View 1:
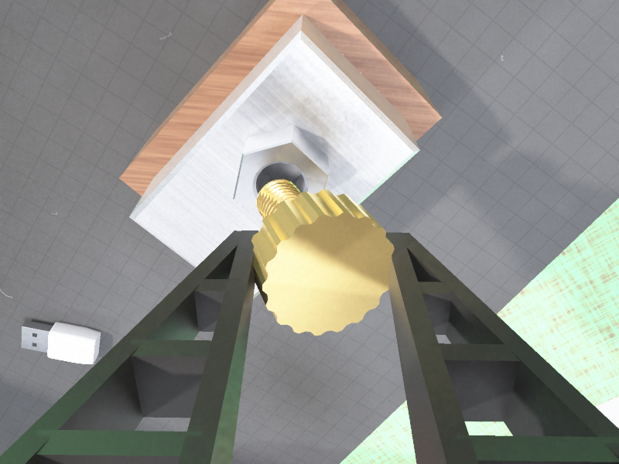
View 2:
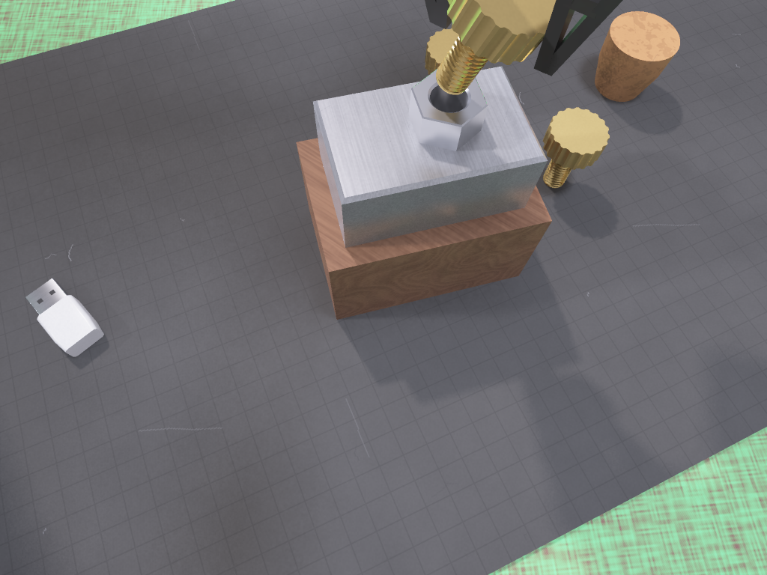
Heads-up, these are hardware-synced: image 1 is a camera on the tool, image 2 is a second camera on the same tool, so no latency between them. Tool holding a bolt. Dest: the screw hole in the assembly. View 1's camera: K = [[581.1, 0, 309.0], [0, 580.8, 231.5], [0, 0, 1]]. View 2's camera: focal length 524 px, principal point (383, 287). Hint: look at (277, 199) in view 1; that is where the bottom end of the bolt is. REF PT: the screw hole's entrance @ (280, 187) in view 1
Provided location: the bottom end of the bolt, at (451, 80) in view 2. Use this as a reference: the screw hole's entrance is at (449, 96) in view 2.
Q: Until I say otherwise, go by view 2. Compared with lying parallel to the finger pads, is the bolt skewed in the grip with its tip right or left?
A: left

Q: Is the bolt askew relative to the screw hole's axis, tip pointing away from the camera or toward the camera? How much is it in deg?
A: away, 6°

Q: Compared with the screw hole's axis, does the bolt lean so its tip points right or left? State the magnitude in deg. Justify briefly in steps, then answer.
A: Tip at (451, 80)
20 mm back along its center line: (486, 30)
If it were straight, that would be at (462, 16)
The difference has a component of 25.2 px right
At about 4.12 px/mm, that's 25.2 / 4.12 = 6.1 mm
Its back end leans asin(6.1 / 20) = 18° that way, so its tip points left
Answer: left, 18°

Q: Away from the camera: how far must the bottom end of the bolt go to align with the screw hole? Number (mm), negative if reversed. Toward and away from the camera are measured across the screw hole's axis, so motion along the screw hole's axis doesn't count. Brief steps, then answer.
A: View 2: tip at (451, 80), screw hole at (449, 96)
View 1: tip at (277, 199), screw hole at (280, 187)
Let g be the gap along the axis, d the offset away from view 2's camera, and s the offset to the right in view 2
s ≈ -0.3 mm
In view 2 it looks 4.2 mm out along the axis: 0.7 g + 0.71 d = 4.2
In view 1 it looks 2.7 mm out along the axis: 0.4 g - 0.81 d - 0.43 s = 2.7
Solving: g = 6.1 mm, d = -0.1 mm
Answer: 0.1
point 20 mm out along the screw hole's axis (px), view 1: (275, 228)
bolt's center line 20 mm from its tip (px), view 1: (306, 241)
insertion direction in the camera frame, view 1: [0.01, -0.47, 0.88]
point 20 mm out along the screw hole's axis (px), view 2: (460, 37)
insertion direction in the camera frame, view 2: [-0.02, 0.41, 0.91]
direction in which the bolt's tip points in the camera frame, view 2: [-0.30, 0.24, 0.92]
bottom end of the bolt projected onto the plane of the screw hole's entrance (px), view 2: (448, 96)
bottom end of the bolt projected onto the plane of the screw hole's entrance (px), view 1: (279, 188)
